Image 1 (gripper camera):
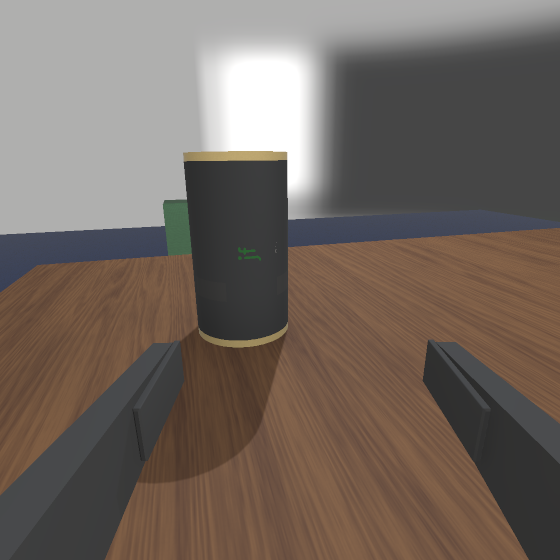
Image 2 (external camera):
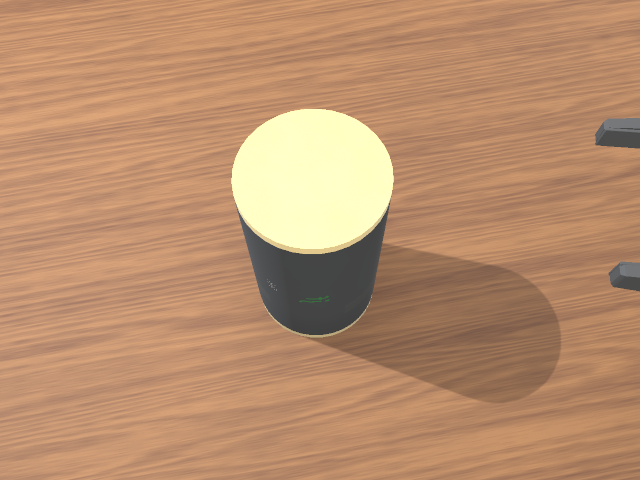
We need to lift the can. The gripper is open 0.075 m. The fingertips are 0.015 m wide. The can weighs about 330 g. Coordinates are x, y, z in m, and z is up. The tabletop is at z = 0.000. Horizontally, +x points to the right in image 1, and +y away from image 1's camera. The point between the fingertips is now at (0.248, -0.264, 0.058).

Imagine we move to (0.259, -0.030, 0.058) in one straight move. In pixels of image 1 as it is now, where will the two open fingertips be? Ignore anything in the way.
(259, 228) and (340, 227)

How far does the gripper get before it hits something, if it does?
About 0.115 m
